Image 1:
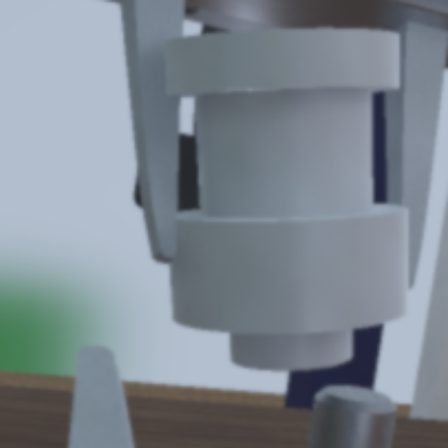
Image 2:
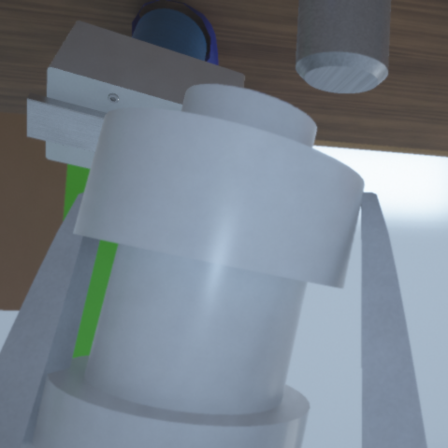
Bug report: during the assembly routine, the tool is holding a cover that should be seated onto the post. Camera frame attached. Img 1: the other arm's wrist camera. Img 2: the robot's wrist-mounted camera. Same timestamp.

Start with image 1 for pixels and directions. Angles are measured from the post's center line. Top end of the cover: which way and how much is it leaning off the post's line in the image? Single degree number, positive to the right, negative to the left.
-9°

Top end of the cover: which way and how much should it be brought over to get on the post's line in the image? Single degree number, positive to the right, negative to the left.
9°

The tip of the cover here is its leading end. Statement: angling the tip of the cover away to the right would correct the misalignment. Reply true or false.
false

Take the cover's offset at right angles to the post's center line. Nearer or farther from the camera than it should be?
nearer

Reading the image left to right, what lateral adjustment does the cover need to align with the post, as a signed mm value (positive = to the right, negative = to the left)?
+16.3 mm
